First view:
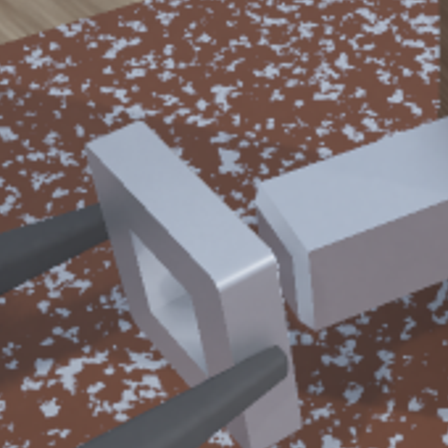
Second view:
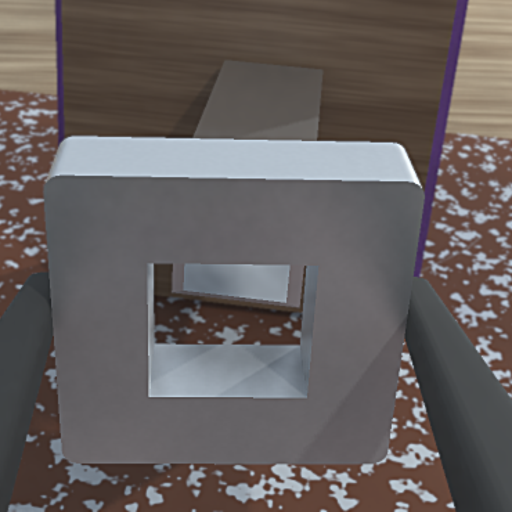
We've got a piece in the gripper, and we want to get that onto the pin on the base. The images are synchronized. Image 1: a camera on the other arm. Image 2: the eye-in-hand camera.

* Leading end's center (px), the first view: (222, 276)
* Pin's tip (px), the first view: (276, 261)
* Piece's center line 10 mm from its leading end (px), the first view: (170, 303)
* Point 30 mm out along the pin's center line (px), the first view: (108, 324)
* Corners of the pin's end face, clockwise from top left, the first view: (254, 202), (292, 257), (299, 319), (262, 265)
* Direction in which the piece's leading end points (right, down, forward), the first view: [0.79, -0.47, 0.39]
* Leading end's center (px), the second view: (229, 284)
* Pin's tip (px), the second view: (237, 252)
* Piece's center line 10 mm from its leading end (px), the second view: (230, 333)
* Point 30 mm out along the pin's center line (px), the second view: (204, 397)
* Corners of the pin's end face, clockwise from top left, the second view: (187, 199), (295, 211), (286, 302), (183, 290)
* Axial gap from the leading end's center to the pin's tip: 9.8 mm
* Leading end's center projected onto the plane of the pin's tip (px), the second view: (238, 244)
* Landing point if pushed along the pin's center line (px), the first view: (276, 256)
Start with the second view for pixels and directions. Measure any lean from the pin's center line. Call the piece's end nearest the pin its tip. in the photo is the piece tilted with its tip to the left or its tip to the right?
left
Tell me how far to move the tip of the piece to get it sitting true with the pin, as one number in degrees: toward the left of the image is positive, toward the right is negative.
-8°
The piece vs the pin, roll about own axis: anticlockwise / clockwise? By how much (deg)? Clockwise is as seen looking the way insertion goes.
2° anticlockwise
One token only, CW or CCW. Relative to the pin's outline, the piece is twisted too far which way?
CCW
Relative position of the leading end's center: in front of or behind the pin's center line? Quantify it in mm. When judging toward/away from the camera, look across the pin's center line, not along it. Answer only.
1.2 mm in front
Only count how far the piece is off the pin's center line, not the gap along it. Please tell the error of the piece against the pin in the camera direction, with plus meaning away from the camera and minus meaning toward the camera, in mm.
-1.2 mm
